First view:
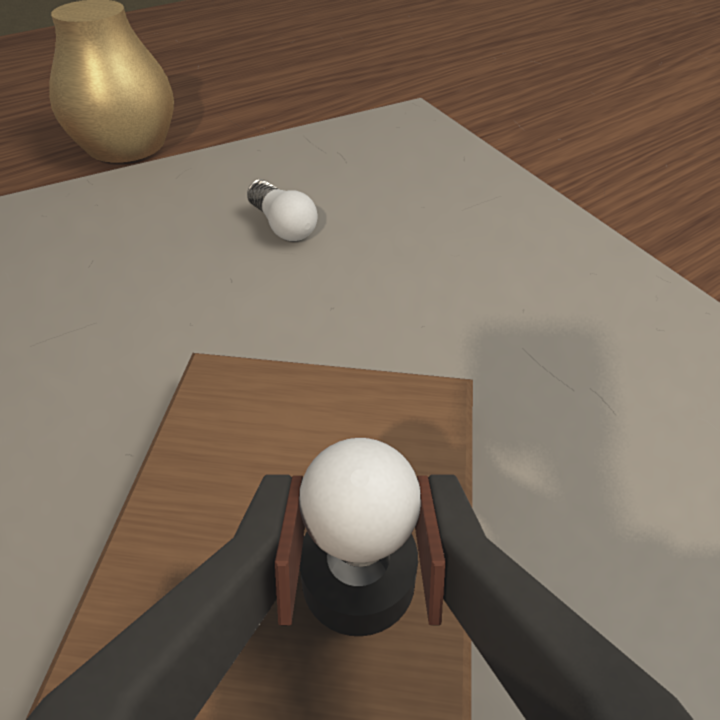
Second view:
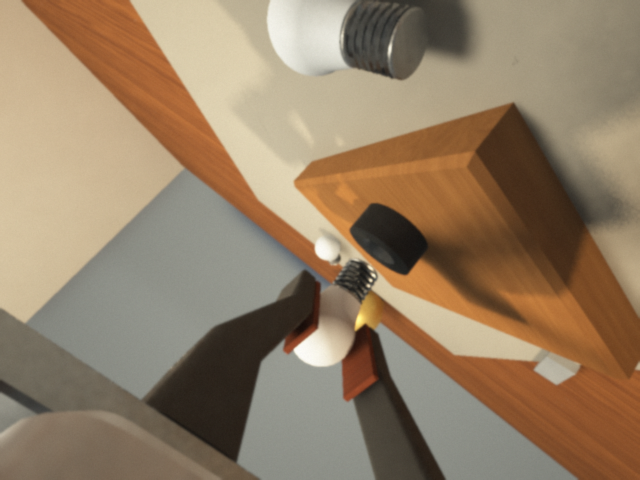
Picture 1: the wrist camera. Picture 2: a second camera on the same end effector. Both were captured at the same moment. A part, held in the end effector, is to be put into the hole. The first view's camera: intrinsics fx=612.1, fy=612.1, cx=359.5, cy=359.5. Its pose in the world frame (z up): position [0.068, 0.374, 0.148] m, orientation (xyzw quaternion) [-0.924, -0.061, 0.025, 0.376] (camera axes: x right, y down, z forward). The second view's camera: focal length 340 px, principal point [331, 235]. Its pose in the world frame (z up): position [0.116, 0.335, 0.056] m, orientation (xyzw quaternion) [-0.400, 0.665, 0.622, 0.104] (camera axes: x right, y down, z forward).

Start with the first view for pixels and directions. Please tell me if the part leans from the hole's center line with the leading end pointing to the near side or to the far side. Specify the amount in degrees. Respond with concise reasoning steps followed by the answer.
If it were straight, the part would be seen about 28° from end-on
It's seen about 14° from end-on
Its tail end leans 28 - 14 = 14° to the near side, so its leading end points to the far side
Final answer: 14 degrees to the far side
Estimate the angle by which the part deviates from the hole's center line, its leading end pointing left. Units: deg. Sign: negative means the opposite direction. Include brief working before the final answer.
Leading end at [360, 537]
30 mm back along its center line: [359, 488]
If it were straight, that would be at [360, 448]
The difference has a component of 0.2 px left
At about 6.18 px/mm, that's 0.2 / 6.18 = 0.0 mm
Its tail end leans asin(0.0 / 30) = 0° that way
Final answer: 0
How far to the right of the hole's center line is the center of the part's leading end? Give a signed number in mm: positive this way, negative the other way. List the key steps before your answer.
Leading end at [360, 537], hole at [358, 555]
Gap along the axis ≈ 7.8 mm
Pushed straight in, it lands at [360, 556]
Its miss has a component of 1.5 px right
Scale that way ≈ 4.77 px/mm
Offset = 1.5 / 4.77 = 0.3 mm
Final answer: 0.3
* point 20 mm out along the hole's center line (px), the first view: [358, 505]
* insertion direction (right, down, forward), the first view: [0.00, 0.70, 0.72]
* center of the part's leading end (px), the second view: [363, 268]
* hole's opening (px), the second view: [378, 251]
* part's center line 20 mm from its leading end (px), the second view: [331, 317]
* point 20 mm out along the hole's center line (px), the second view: [341, 297]
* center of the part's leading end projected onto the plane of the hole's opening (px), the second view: [377, 250]
